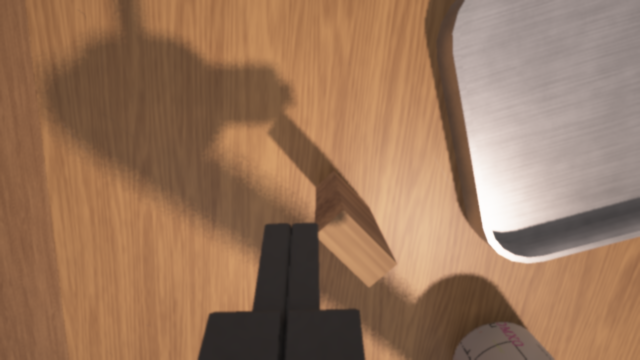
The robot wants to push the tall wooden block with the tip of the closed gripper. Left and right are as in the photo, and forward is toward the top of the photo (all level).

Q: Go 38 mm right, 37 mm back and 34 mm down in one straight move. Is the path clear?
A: No.
